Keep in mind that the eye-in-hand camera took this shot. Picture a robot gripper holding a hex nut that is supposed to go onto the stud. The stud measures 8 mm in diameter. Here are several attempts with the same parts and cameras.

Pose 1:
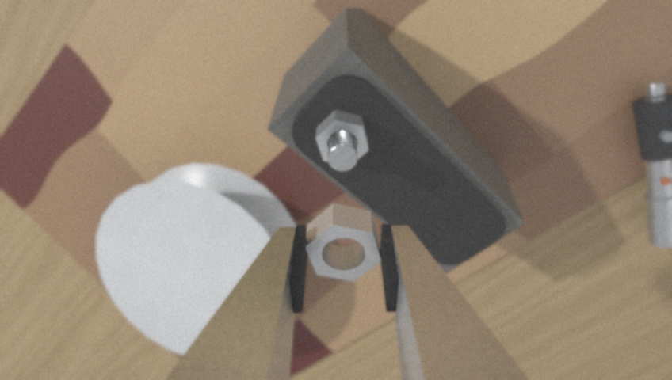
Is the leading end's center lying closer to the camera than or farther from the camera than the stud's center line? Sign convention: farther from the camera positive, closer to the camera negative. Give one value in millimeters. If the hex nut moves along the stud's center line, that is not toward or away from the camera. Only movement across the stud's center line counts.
0.0
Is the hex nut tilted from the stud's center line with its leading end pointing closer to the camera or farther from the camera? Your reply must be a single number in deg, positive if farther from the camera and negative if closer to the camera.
0
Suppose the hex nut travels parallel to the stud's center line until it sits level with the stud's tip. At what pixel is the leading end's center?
(342, 158)

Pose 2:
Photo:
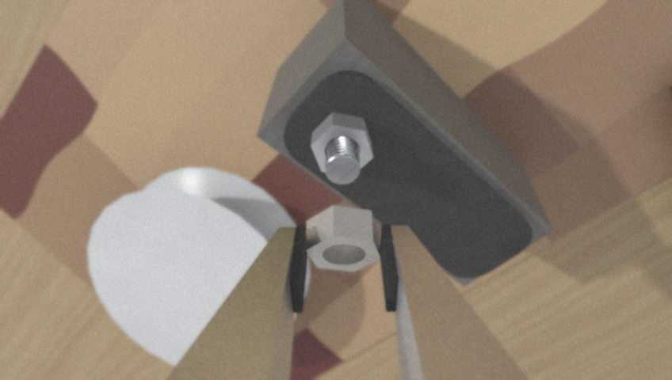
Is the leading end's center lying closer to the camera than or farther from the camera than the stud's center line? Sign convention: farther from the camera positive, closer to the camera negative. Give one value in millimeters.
+4.3
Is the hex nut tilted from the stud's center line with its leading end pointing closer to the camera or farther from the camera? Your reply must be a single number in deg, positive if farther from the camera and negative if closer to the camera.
-17
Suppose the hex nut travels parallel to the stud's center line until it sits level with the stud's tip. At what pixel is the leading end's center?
(343, 186)

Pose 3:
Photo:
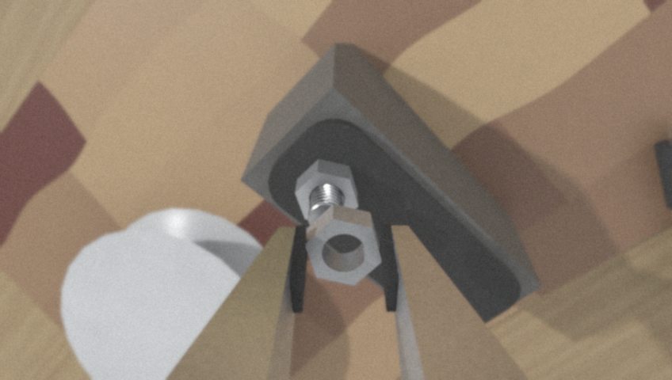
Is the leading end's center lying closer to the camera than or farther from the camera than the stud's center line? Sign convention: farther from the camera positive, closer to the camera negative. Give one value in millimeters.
0.0
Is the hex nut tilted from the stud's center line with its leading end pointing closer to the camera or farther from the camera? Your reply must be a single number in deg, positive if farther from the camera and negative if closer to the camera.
+7
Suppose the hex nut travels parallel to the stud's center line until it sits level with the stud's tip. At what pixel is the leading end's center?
(343, 219)

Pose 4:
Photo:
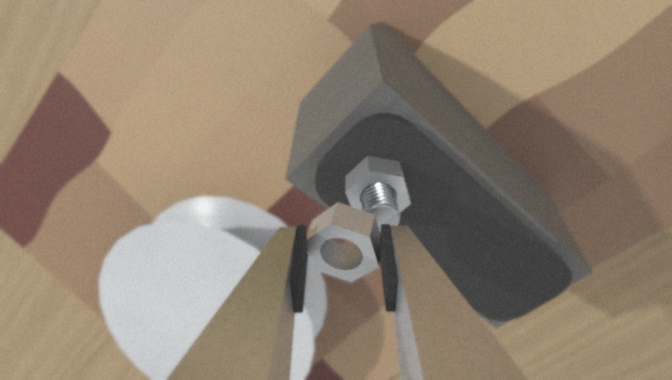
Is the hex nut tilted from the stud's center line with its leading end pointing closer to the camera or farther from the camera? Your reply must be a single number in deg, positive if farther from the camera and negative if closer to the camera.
0
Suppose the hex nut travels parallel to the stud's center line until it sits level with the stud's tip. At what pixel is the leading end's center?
(347, 221)

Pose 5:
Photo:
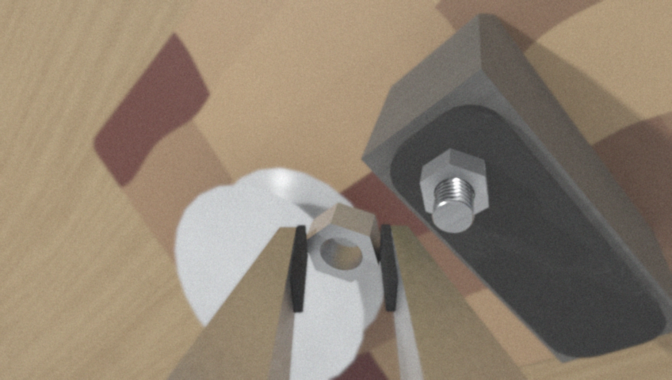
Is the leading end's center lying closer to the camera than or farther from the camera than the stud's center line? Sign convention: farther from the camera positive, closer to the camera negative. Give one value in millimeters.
+6.2
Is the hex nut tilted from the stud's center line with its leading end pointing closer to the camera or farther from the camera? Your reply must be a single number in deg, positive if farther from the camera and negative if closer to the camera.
0
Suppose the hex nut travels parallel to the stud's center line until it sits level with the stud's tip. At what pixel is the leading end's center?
(352, 220)

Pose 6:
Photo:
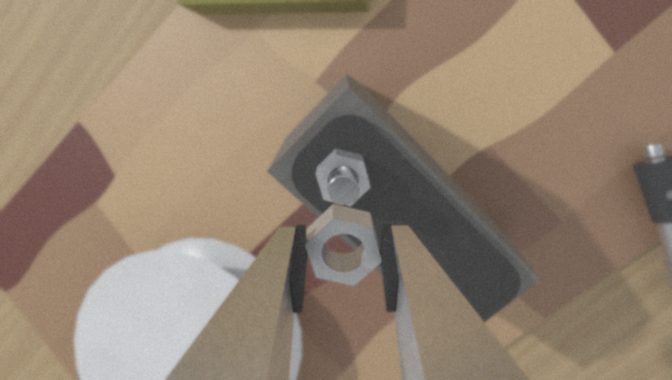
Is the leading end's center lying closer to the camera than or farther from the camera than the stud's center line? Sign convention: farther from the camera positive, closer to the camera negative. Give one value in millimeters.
+2.1
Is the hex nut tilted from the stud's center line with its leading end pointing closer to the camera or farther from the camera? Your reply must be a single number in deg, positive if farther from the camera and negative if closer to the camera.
-3
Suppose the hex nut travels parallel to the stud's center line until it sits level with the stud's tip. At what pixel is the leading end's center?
(342, 199)

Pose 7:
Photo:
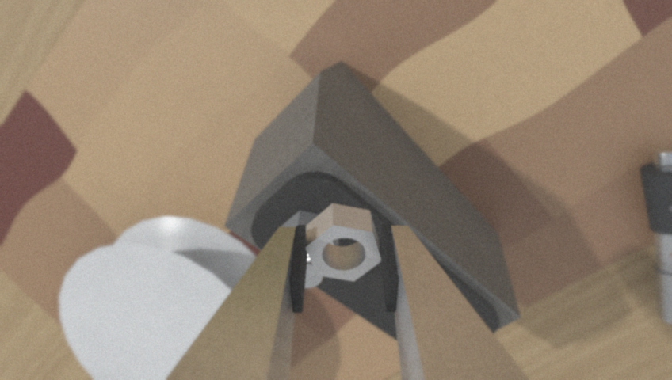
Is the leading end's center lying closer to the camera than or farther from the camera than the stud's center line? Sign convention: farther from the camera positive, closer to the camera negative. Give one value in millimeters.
-13.5
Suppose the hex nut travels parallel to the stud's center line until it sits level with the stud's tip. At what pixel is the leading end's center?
(342, 230)

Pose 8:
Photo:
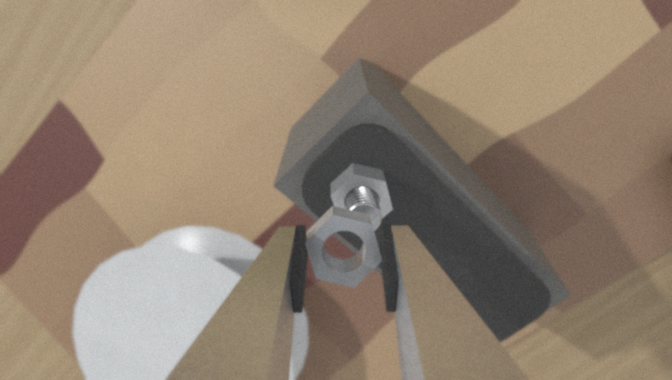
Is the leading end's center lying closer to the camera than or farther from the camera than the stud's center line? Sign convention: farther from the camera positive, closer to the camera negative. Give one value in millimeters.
+0.4
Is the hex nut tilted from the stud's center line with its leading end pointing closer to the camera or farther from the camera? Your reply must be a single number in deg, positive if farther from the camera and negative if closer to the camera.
+14
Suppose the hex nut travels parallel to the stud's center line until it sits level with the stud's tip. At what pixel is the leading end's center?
(342, 222)
